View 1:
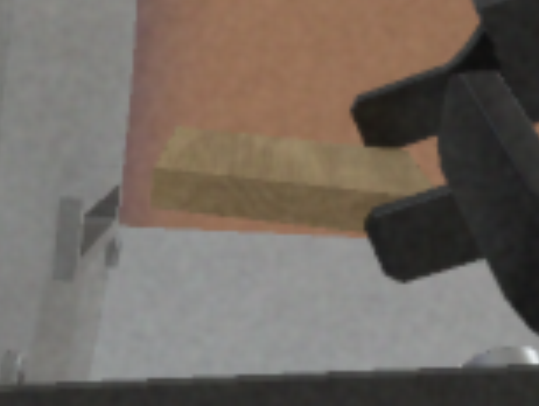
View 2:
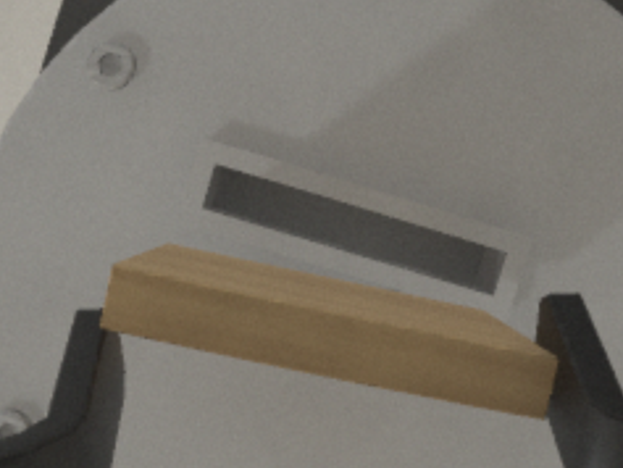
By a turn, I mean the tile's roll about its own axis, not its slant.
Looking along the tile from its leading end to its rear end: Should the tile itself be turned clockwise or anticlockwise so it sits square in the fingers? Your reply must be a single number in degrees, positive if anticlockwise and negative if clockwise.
-14
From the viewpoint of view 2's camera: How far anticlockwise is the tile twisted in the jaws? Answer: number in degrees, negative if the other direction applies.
-14
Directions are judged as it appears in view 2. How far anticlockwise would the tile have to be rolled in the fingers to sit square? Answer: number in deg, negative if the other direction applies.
14
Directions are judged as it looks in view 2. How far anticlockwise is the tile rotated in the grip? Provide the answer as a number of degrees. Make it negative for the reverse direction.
-14
